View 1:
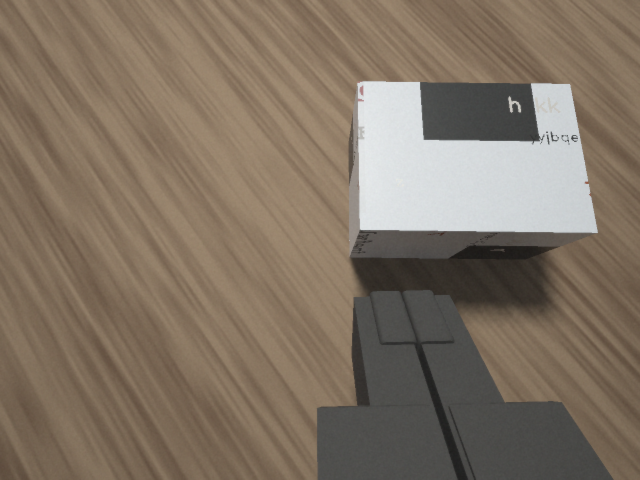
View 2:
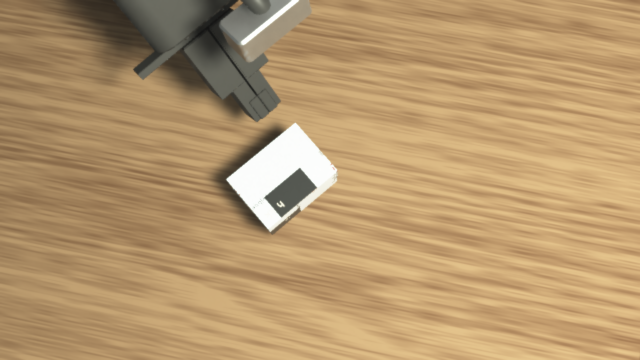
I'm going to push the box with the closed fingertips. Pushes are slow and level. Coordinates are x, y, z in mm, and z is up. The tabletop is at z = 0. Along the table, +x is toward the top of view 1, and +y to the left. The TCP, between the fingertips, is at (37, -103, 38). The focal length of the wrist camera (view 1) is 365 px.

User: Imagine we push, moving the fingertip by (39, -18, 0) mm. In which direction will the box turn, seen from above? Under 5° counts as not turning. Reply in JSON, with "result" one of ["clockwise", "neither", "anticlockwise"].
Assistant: {"result": "neither"}

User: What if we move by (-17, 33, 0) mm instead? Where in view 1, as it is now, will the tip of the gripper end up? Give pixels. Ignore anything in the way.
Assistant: (289, 382)

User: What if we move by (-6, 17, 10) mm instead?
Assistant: (344, 346)
